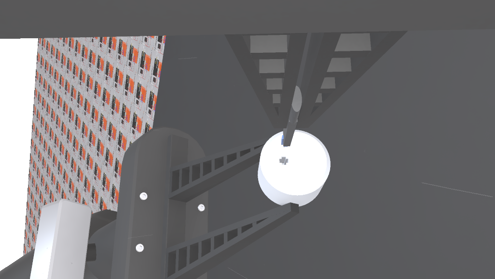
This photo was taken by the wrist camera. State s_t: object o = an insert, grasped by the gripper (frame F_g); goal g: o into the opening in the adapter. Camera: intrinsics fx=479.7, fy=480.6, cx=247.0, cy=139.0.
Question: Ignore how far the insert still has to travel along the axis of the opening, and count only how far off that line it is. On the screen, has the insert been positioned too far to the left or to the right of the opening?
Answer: It has been positioned too far to the left.
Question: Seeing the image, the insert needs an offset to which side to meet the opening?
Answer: The right
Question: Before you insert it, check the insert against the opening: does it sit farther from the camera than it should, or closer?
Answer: Closer
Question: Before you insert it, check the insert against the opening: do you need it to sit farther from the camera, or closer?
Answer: Farther
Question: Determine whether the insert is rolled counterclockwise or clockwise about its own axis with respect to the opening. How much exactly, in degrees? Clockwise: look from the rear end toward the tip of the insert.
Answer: Unclear from this view: probably between 27° clockwise and 5° counterclockwise. A closer look or another angle would help.
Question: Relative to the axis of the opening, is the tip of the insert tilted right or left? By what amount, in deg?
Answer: 0°
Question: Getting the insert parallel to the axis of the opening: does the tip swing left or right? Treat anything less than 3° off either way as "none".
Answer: none
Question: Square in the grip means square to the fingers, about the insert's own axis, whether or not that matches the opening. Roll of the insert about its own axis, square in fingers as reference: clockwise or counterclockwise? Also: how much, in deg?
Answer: Hard to tell from this view: somewhere between 17° clockwise and 16° counterclockwise. I'd look again from closer, or from another side.
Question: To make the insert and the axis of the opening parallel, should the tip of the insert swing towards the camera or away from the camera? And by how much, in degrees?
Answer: towards, 13°
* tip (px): (285, 142)
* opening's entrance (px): (283, 160)
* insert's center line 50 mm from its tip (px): (293, 109)
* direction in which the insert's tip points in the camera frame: [0.02, 0.22, 0.98]
